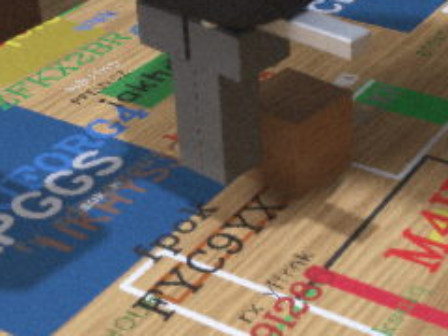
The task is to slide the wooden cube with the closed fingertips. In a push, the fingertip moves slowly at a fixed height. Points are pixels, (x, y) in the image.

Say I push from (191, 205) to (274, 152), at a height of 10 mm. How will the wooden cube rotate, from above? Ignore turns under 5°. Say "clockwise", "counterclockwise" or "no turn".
no turn
